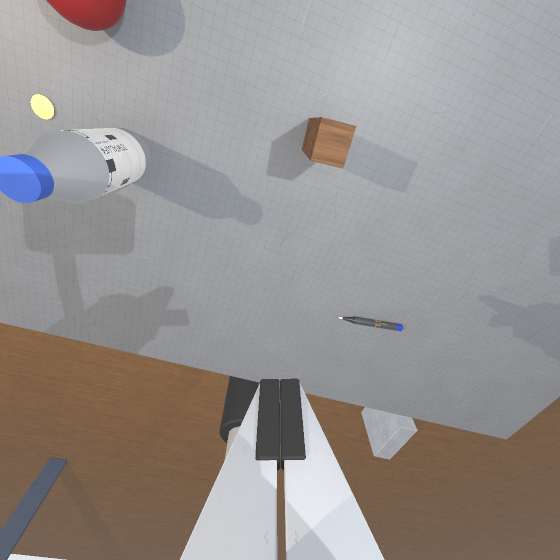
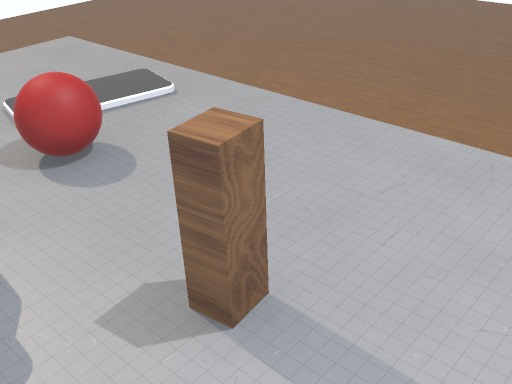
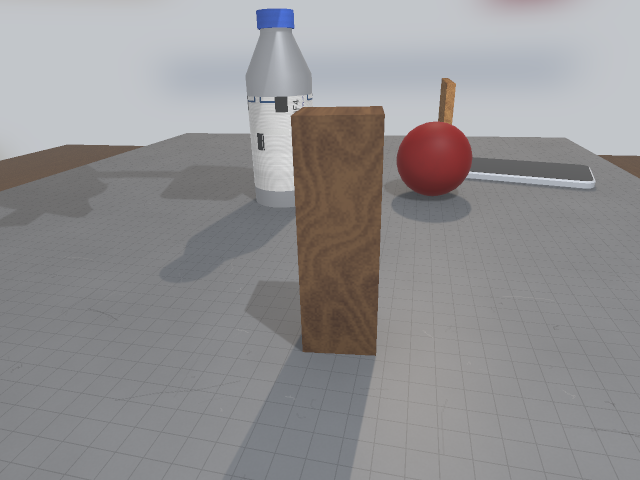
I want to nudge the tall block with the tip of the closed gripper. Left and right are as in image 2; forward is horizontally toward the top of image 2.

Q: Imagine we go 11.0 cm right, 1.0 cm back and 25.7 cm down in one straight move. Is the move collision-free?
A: Yes.
